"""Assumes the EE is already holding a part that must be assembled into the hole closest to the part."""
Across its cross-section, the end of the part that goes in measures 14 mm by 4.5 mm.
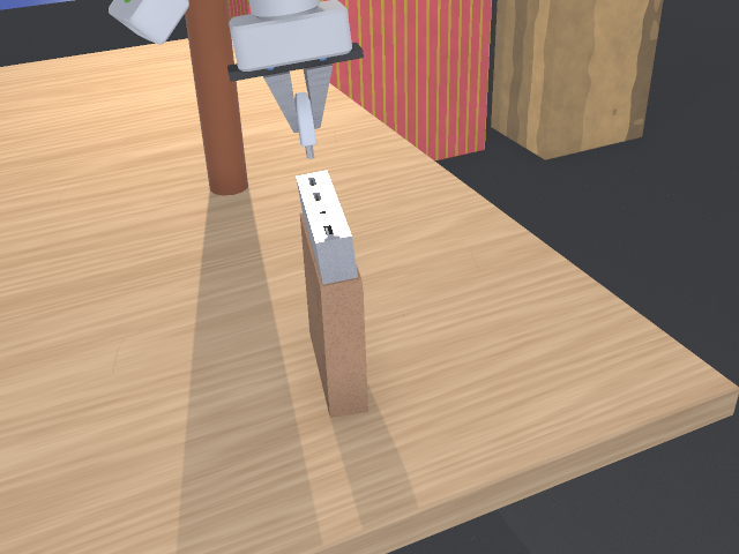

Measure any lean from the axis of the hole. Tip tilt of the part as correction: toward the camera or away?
As correction, the tip should be tilted 17° away from the camera.
